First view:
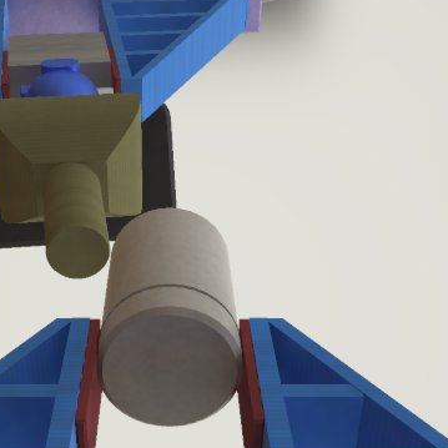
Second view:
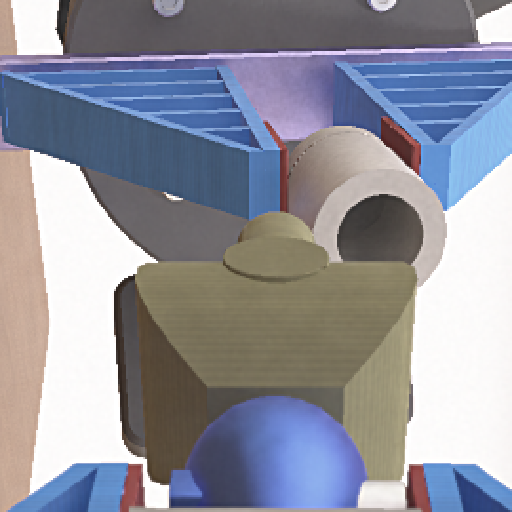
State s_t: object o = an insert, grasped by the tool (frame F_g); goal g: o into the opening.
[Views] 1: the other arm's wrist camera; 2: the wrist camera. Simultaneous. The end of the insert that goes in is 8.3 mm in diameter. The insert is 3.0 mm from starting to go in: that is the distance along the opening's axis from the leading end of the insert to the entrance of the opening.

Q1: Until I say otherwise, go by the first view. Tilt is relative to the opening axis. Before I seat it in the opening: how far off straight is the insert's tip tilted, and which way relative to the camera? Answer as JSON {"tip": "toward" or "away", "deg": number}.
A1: {"tip": "away", "deg": 4.2}
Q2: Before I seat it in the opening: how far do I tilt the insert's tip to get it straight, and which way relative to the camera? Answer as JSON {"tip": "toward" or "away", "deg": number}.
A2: {"tip": "toward", "deg": 4.2}
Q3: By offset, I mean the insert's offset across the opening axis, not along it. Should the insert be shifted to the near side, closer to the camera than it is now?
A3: Yes
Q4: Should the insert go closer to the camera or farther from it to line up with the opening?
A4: Closer
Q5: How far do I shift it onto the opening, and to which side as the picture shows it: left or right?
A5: 11.6 mm to the right
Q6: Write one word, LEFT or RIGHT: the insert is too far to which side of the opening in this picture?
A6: LEFT
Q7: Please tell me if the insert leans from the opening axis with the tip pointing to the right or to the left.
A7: right
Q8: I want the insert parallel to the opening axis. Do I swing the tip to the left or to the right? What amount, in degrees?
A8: 8.8° left
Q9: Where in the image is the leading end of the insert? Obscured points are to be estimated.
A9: [78, 253]
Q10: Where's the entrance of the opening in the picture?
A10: [169, 262]
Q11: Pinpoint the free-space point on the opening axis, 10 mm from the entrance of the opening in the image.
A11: [169, 228]
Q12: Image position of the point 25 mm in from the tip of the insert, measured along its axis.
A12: [69, 167]
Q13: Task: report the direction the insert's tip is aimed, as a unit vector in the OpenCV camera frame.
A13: [0.14, 0.59, -0.79]
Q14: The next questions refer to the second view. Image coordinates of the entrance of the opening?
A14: [380, 238]
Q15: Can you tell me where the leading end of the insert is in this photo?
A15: [276, 248]
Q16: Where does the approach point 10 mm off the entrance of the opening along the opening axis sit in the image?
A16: [401, 265]
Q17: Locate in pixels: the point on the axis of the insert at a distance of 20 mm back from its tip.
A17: [275, 331]
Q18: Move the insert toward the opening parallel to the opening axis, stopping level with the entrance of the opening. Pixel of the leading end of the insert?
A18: [272, 240]
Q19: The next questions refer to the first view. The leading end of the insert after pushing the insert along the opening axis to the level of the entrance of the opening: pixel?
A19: [76, 264]
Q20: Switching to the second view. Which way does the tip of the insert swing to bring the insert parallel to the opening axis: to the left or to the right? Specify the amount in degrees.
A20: 8.2° left
